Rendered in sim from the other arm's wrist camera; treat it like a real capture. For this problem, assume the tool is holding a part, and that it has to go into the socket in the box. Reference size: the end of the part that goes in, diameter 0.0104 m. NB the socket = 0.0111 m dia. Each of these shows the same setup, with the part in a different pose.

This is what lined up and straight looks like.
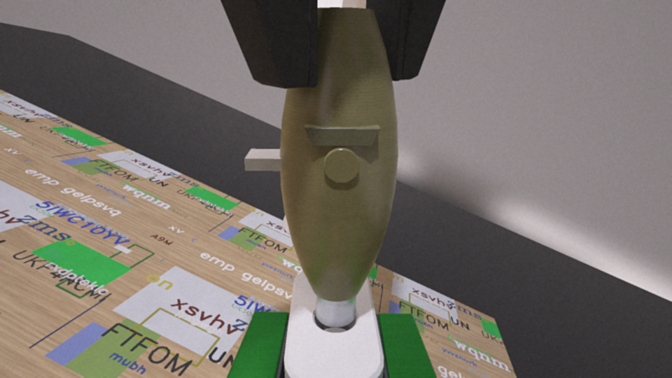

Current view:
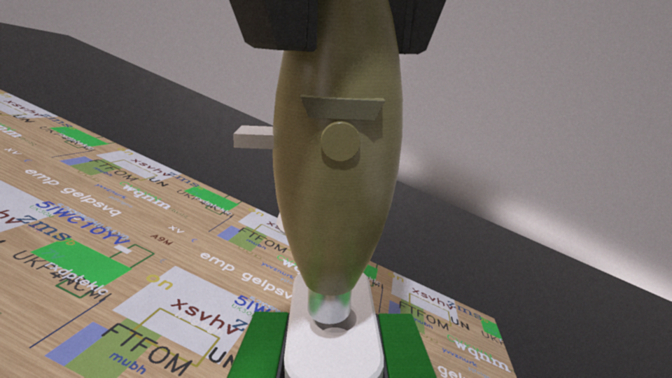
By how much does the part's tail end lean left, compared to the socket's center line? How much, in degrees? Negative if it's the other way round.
-2
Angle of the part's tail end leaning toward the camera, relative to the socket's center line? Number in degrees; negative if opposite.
0
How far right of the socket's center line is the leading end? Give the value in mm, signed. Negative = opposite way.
-1.7
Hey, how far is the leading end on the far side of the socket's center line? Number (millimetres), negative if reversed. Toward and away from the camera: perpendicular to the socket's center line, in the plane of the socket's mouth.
-5.5
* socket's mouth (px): x=335, y=316
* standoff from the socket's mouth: 6.6 mm

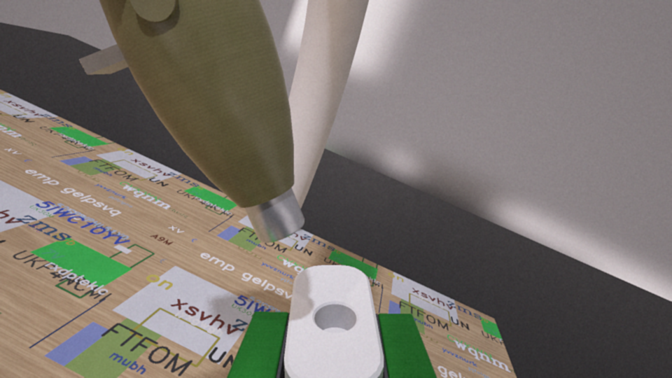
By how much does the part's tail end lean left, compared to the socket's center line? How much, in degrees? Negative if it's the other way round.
20
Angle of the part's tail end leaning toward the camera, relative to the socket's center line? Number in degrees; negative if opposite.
-5
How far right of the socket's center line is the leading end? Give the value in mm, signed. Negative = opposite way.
-12.2
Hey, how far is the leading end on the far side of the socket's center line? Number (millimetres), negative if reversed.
-7.9
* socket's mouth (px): x=335, y=316
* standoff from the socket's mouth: 29.5 mm
